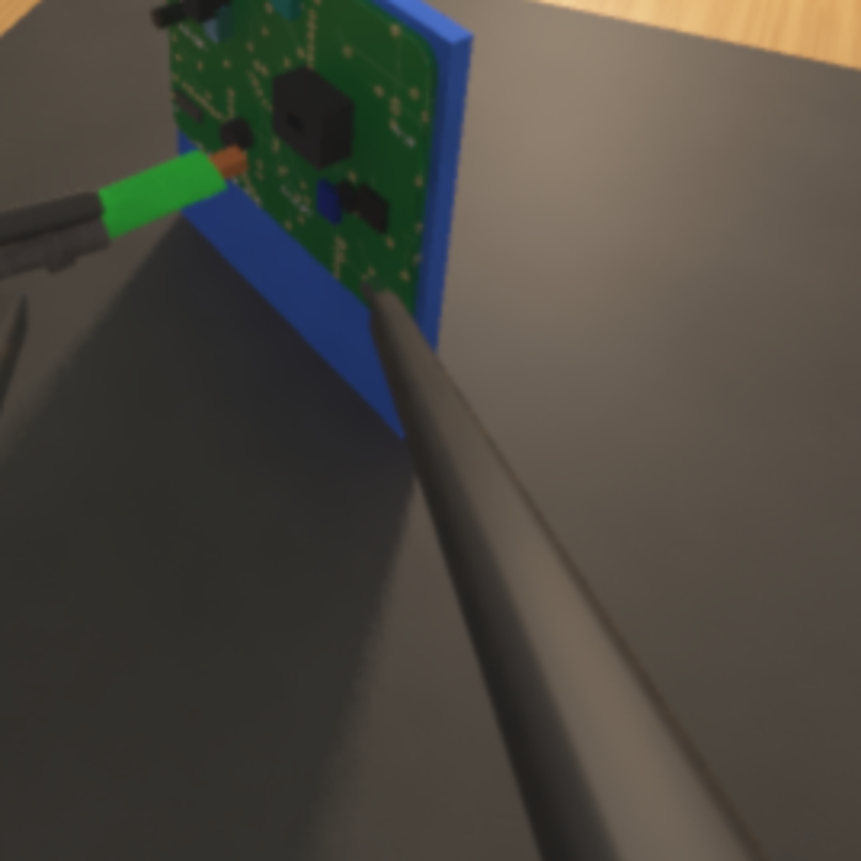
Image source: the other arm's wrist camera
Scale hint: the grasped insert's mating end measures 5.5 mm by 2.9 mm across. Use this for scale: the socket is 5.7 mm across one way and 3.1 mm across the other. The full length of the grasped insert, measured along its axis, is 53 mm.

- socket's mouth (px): (295, 123)
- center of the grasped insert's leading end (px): (240, 156)
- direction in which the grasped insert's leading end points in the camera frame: [0.85, -0.36, 0.40]
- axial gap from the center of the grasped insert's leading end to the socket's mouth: 12 mm
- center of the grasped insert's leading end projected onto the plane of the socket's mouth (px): (291, 135)
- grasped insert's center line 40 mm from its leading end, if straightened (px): (50, 234)
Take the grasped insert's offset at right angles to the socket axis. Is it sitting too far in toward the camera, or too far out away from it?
Too far out away from it
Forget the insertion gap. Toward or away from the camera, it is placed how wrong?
Too far away from the camera
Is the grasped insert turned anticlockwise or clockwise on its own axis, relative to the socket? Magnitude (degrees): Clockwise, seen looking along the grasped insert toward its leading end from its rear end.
Hard to tell from this view: somewhere between 44 degrees clockwise and 8 degrees anticlockwise. A closer look or another angle would help.
